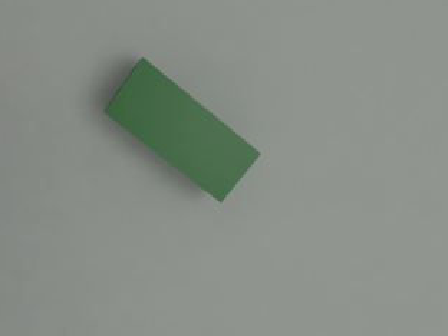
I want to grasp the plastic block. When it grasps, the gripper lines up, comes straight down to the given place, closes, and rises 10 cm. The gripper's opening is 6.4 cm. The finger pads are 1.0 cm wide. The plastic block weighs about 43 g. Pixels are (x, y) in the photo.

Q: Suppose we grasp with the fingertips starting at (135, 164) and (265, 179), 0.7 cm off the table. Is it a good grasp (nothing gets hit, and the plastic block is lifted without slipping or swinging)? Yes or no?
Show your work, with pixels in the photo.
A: Way in: clear.
The fingers overlap it by 2.0 cm from their tips.
They meet a corner or a slope.
That's too steep for friction to hold.
Answer: No
